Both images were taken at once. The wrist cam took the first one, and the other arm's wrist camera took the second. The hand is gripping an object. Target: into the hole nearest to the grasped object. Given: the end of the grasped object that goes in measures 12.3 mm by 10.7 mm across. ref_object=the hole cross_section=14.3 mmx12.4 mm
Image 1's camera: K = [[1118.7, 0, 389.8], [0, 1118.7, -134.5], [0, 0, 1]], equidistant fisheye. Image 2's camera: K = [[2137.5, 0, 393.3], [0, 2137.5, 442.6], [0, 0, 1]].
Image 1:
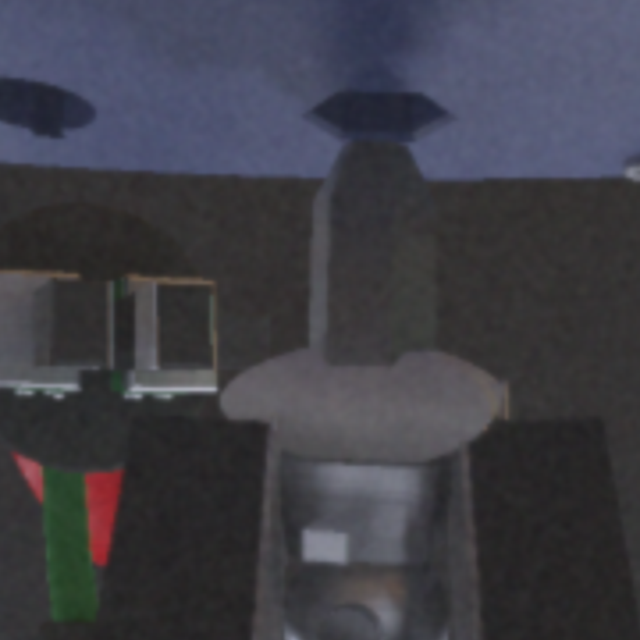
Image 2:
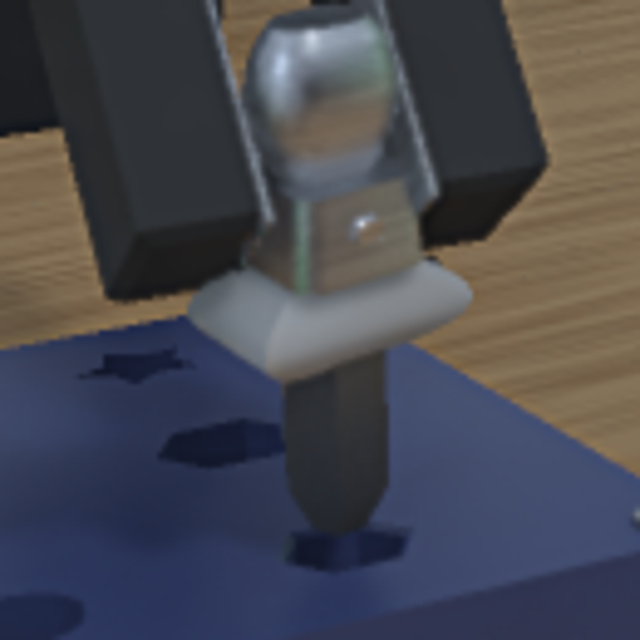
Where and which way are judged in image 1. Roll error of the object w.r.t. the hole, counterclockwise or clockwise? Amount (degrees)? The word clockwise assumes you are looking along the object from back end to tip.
counterclockwise, 12°

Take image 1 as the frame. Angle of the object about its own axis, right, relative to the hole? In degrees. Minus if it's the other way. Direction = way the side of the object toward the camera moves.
-12

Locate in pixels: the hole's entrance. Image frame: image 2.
(345, 545)

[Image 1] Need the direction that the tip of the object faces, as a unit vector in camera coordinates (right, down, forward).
[0.02, -0.92, 0.40]

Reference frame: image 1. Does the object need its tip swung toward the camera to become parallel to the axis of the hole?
no

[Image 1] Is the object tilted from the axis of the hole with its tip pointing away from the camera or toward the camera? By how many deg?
toward, 11°

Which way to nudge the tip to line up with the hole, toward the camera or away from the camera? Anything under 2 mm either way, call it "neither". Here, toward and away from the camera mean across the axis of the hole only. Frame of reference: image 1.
neither

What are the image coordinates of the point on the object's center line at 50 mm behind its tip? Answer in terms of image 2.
(320, 74)

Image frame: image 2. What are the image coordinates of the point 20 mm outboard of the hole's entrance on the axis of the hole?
(326, 368)

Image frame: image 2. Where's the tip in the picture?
(339, 520)

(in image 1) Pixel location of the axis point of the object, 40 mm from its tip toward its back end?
(367, 544)

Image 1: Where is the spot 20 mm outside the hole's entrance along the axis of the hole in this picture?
(377, 312)

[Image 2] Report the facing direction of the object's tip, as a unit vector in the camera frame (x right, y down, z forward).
[0.02, 0.87, 0.48]

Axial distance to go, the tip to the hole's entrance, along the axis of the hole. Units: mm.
3 mm

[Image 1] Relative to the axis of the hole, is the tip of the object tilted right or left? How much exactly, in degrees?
right, 1°

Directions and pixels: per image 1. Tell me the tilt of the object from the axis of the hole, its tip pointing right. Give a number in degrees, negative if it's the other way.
1

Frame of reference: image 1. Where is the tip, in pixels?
(374, 145)

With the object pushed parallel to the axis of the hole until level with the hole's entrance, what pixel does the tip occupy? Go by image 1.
(375, 117)

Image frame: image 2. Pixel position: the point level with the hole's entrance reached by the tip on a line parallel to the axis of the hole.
(341, 545)

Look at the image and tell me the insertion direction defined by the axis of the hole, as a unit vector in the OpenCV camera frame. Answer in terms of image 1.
[0.00, -0.83, 0.56]

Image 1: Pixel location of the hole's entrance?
(378, 117)
